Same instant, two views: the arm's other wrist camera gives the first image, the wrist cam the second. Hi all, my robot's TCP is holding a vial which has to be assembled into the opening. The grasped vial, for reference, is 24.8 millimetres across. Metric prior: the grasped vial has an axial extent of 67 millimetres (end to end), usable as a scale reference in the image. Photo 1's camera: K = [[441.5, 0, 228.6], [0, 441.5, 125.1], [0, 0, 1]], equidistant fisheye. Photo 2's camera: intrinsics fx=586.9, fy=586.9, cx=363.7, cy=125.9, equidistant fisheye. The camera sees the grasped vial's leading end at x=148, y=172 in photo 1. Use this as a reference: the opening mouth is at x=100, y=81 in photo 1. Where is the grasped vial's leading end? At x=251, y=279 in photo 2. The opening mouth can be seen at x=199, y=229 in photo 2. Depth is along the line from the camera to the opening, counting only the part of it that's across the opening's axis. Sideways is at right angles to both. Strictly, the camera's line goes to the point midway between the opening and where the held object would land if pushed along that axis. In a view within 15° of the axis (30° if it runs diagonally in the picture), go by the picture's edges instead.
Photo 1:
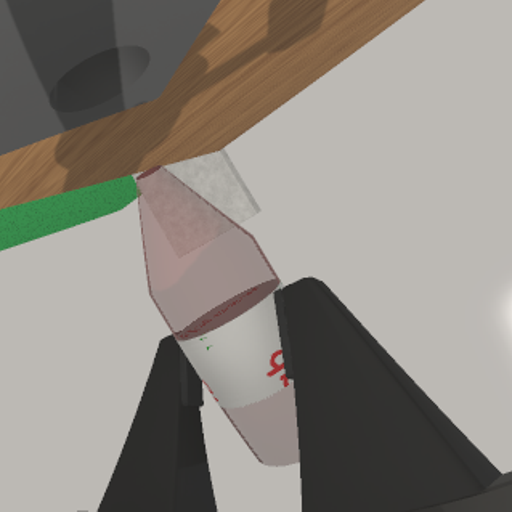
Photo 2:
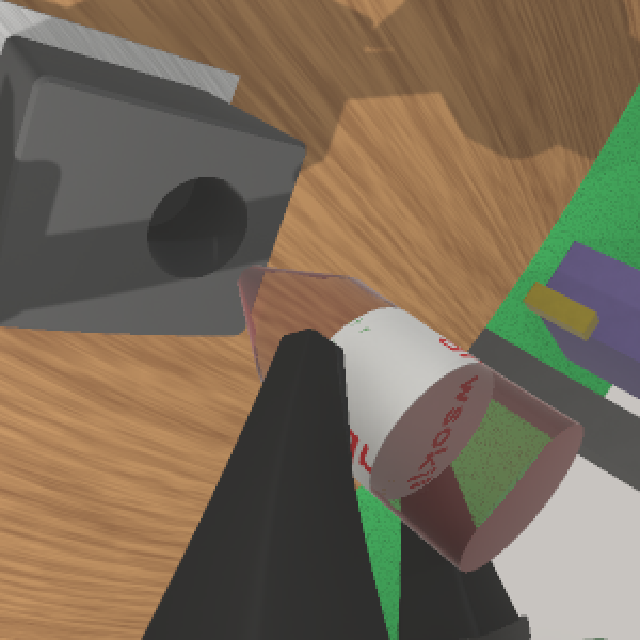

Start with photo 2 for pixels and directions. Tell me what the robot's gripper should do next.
It's lined up and straight, so guide it straight in.
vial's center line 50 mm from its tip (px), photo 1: x=268, y=373
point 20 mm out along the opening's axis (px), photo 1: x=140, y=157
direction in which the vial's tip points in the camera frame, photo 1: [-0.50, -0.84, 0.19]
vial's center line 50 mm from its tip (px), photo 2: x=436, y=435
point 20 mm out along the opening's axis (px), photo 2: x=242, y=270
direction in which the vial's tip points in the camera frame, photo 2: [-0.64, -0.28, 0.71]
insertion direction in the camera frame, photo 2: [-0.64, -0.27, 0.72]
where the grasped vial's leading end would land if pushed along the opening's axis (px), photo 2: x=199, y=229
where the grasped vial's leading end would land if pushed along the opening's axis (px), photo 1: x=100, y=81

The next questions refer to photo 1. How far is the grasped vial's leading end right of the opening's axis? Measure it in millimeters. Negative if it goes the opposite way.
0
